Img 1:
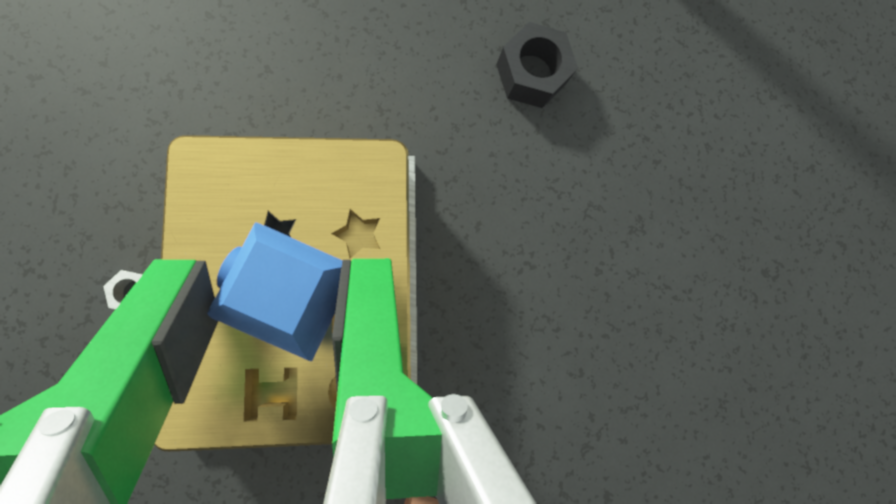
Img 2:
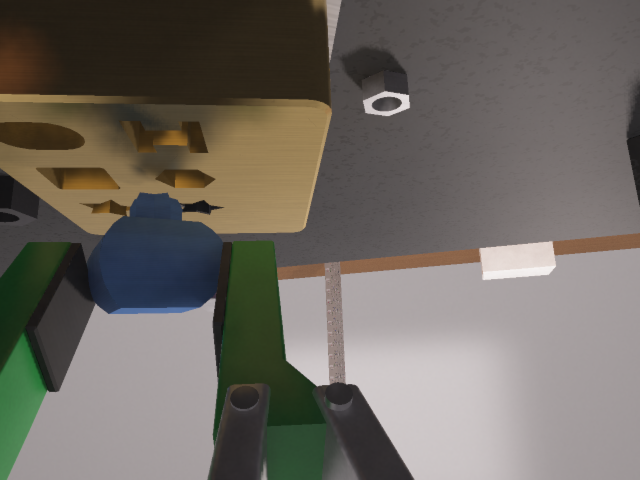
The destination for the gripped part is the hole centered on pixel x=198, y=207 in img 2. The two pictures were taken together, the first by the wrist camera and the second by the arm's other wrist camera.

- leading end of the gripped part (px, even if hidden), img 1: (298, 297)
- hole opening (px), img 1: (275, 233)
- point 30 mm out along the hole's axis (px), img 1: (245, 212)
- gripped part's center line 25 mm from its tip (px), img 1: (277, 288)
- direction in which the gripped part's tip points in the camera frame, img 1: [-0.09, 0.17, 0.98]
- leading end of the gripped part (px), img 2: (155, 197)
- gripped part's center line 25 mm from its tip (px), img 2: (153, 297)
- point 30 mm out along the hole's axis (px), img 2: (196, 311)
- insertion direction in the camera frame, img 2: [-0.04, -0.97, 0.25]
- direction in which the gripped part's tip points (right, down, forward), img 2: [-0.06, -0.98, 0.21]
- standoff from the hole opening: 3.3 mm
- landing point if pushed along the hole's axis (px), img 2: (156, 184)
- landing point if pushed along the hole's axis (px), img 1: (300, 297)

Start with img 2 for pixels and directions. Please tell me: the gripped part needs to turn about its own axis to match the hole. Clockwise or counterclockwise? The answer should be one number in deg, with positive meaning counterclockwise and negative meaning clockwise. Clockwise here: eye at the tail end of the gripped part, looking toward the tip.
25

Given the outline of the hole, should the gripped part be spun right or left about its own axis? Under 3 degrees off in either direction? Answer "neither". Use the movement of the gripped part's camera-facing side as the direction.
left

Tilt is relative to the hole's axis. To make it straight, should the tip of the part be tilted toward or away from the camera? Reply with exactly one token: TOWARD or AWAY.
AWAY

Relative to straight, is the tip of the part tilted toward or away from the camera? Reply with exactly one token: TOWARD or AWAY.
TOWARD

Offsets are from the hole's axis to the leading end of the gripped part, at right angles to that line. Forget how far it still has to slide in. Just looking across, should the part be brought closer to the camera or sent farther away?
farther away

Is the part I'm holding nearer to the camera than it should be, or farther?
It's nearer than it should be.

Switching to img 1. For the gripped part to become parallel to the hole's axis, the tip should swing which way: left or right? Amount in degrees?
left, 1 degree
